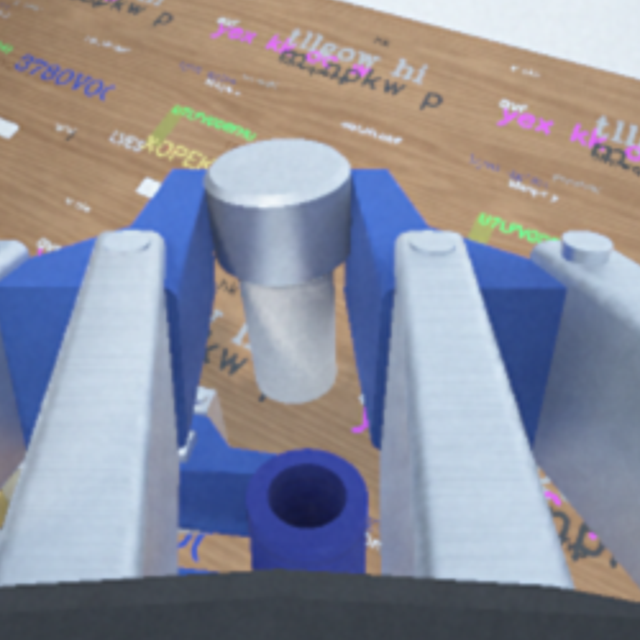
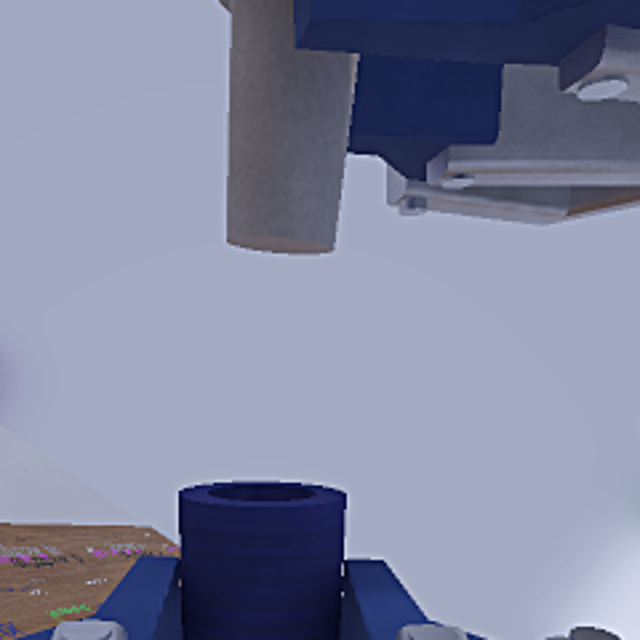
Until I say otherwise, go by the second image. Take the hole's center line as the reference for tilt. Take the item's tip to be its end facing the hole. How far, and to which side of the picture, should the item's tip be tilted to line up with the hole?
4° to the right

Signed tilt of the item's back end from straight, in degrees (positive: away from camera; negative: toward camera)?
-2°

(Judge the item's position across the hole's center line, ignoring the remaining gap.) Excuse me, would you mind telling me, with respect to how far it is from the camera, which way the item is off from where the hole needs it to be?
Too near the camera

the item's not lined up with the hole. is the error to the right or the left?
to the right

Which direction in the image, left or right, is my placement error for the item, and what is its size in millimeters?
Right, 1.9 mm

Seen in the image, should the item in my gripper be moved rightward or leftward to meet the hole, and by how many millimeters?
Leftward, 1.9 mm
